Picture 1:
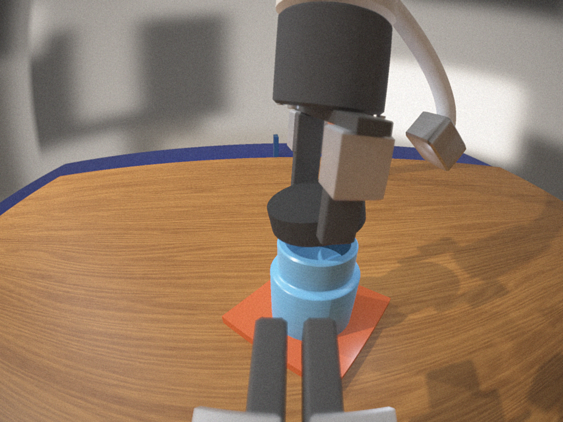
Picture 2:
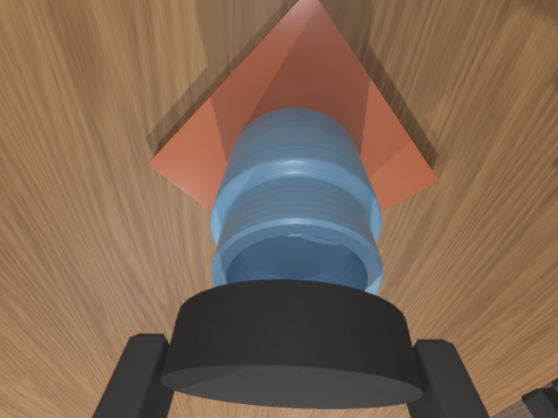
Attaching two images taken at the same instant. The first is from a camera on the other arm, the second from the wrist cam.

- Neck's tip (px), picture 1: [318, 240]
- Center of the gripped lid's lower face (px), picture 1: [318, 219]
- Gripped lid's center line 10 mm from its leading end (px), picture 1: [316, 204]
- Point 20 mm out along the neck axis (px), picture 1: [320, 211]
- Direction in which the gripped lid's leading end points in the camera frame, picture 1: [0.19, 0.87, 0.46]
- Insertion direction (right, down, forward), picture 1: [0.00, 0.89, 0.45]
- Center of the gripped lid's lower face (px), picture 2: [289, 328]
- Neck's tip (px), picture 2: [296, 285]
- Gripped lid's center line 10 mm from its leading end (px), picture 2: [288, 371]
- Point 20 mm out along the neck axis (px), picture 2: [297, 352]
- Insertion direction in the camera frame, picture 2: [0.03, -0.63, 0.77]
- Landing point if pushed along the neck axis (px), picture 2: [289, 285]
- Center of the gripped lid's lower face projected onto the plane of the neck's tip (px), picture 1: [317, 238]

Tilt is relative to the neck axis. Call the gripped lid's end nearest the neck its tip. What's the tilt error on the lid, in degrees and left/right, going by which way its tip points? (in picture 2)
1.6° right

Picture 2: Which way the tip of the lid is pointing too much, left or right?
It points too much to the right.

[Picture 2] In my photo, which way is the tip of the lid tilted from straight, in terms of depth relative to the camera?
Toward the camera

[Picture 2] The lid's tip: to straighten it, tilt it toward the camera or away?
Away, by 11.3°.

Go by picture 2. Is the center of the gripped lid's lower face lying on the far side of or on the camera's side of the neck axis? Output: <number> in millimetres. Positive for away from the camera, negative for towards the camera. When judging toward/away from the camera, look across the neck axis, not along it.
0.1

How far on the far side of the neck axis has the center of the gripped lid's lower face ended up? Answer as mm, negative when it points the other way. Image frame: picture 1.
1.8
